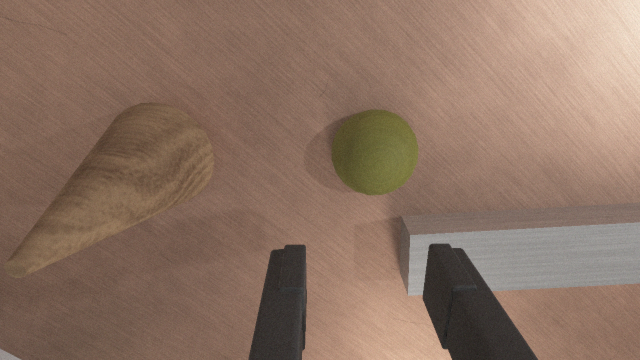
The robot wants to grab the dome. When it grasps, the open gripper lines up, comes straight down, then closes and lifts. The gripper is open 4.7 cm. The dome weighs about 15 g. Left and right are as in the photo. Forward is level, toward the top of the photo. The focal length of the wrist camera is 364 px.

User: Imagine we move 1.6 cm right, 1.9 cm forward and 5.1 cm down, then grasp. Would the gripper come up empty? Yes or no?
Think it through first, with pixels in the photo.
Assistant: Open fingertips: (340, 180) and (433, 179)
Their height above the table: 1.4 cm
Way in: clear.
The fingers overlap it by 0.9 cm from their tips.
They meet a corner or a slope.
That's too steep for friction to hold.
Answer: Yes

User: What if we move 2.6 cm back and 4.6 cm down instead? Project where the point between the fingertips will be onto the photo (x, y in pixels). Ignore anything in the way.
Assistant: (352, 260)

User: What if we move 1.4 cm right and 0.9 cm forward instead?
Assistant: (402, 252)
